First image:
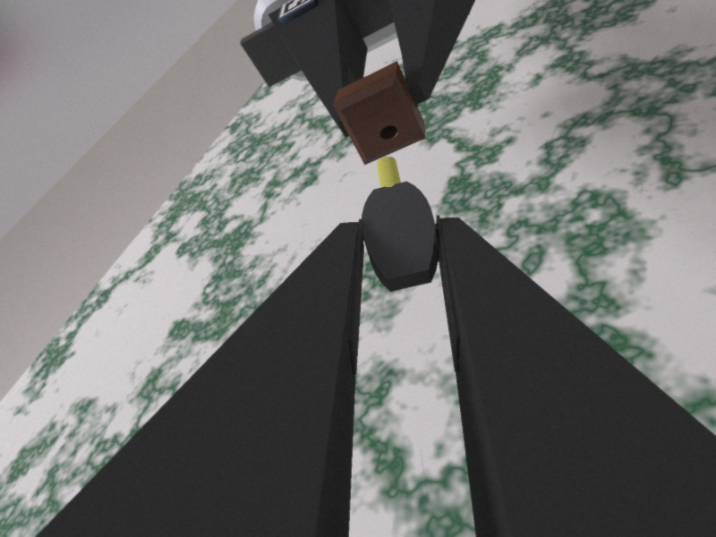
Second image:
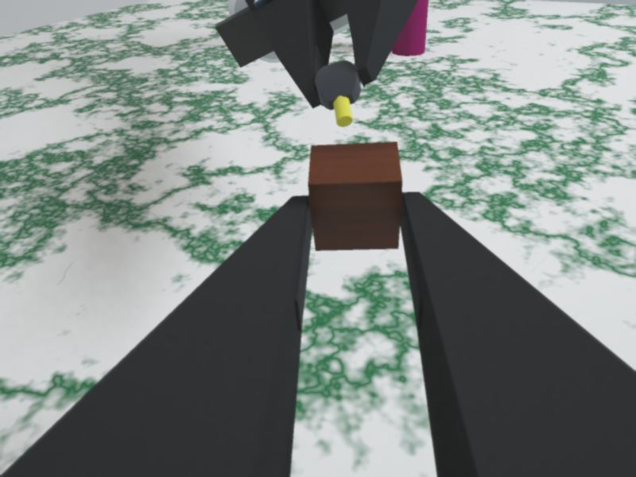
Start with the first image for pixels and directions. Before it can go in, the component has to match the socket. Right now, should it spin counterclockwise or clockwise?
counterclockwise
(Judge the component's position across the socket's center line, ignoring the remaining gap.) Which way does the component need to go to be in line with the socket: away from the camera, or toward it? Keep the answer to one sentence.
It needs to go away from the camera.
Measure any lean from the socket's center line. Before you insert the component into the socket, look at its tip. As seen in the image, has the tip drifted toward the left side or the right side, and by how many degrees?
The left side, 7 degrees
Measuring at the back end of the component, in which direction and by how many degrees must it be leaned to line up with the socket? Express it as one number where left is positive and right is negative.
+7°
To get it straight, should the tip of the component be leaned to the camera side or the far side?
Lean it 3° to the far side.
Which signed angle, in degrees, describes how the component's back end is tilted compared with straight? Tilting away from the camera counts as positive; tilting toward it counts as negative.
+3°
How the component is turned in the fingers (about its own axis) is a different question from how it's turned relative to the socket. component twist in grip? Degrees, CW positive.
-10°
